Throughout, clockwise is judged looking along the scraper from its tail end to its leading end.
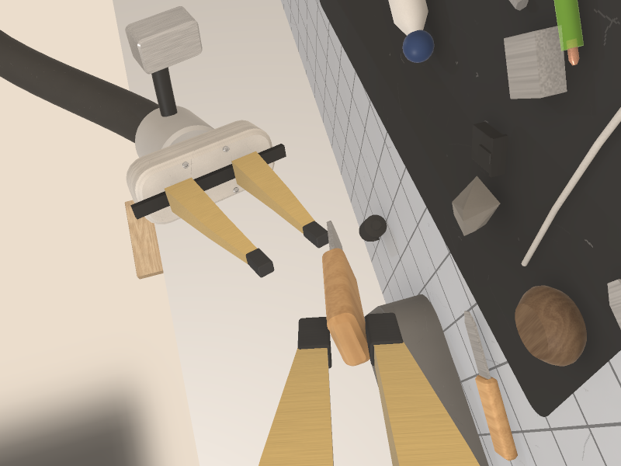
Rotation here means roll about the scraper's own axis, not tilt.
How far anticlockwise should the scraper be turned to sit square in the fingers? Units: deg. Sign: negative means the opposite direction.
-20
